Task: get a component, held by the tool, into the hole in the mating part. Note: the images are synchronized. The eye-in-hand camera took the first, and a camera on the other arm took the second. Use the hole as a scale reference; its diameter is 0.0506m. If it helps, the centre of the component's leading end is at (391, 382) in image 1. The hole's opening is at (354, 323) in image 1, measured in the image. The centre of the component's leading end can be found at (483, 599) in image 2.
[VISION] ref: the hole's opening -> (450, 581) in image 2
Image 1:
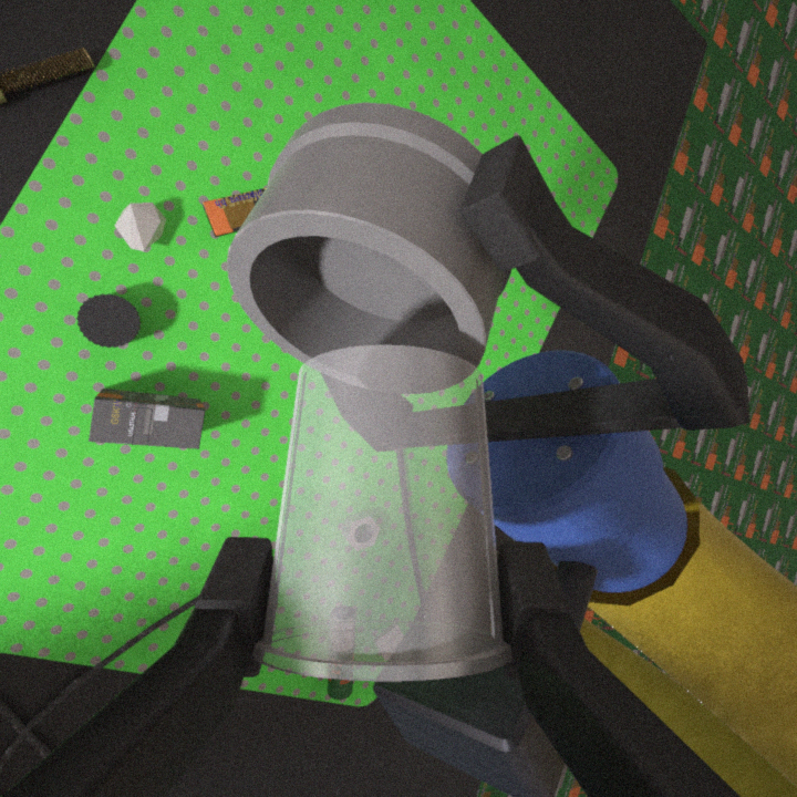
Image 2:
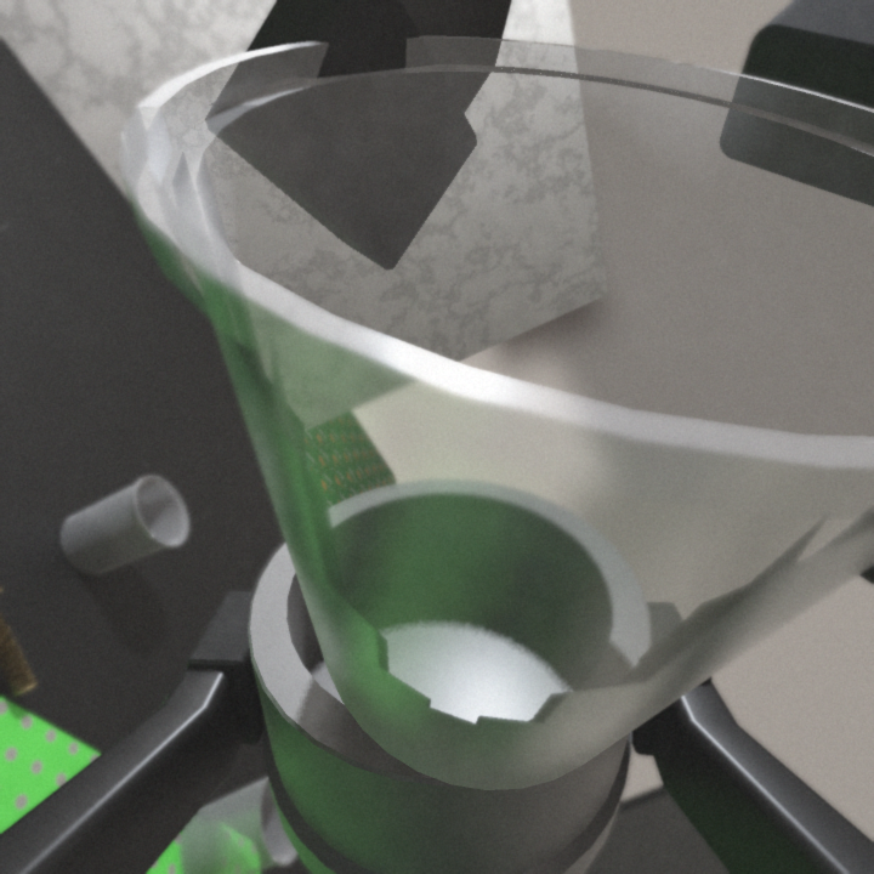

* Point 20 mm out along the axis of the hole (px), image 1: (323, 395)
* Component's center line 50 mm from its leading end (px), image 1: (384, 618)
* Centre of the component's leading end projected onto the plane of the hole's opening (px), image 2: (480, 647)
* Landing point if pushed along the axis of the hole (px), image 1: (402, 351)
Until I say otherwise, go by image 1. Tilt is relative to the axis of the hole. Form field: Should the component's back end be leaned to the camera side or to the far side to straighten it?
The back end should be leaned 7° to the camera side.
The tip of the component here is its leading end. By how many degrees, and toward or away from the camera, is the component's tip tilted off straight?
7 degrees, toward the camera.
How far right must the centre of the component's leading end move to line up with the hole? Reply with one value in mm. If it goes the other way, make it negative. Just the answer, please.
-13
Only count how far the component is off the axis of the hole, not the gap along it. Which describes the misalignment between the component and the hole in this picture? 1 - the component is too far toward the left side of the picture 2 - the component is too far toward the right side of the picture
2
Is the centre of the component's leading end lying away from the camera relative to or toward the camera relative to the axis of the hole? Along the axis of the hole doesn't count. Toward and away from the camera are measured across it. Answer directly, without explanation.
Away
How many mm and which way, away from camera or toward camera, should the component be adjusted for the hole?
4 mm toward the camera.
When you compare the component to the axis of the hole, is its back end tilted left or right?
Right
